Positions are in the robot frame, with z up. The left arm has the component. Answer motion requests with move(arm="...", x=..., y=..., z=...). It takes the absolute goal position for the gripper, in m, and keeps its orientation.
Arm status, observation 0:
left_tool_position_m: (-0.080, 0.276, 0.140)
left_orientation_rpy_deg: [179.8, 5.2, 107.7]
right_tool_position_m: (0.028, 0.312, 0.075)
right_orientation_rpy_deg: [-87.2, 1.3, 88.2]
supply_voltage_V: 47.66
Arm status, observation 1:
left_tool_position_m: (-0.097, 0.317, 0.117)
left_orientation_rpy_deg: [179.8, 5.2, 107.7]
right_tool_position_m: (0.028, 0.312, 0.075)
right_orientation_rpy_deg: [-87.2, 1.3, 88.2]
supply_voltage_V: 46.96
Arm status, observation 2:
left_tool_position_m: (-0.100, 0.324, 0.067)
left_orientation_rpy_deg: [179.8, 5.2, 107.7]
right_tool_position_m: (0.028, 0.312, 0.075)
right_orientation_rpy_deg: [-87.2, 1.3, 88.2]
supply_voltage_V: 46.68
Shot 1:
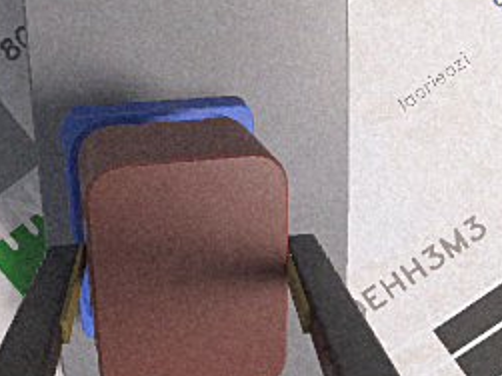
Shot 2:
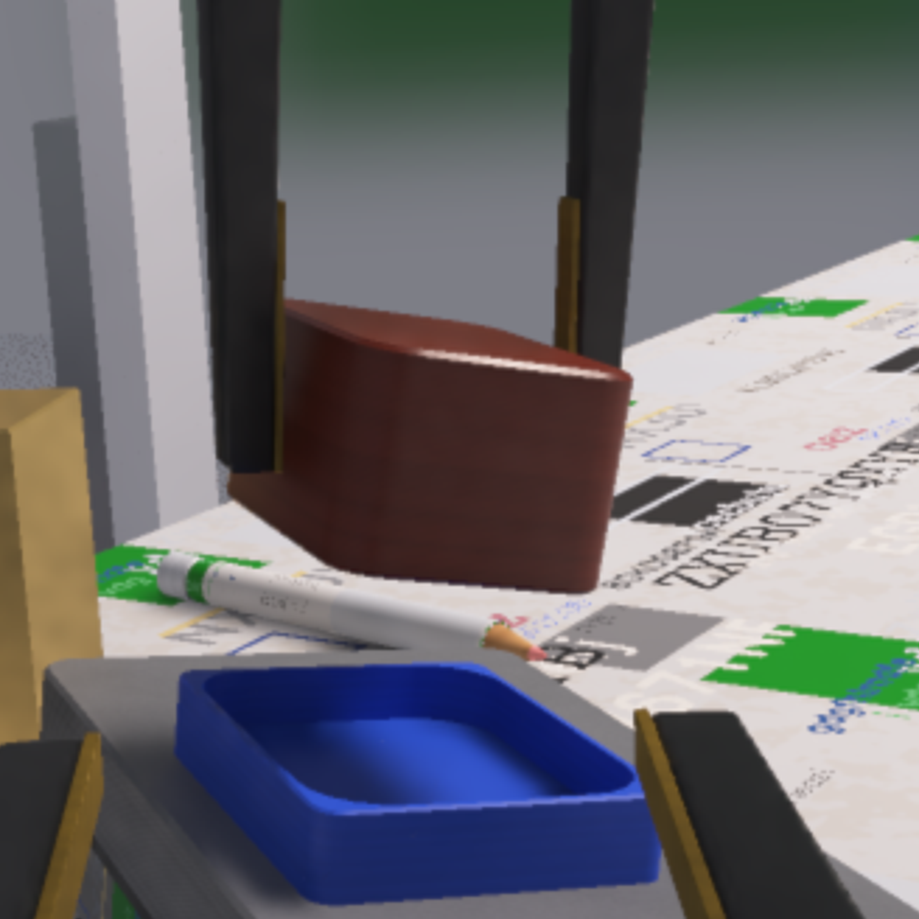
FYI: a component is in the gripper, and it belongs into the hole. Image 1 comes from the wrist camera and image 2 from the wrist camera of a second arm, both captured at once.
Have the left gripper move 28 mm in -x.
move(arm="left", x=-0.128, y=0.324, z=0.067)
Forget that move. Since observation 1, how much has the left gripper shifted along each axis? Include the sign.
(-0.003, 0.007, -0.050)
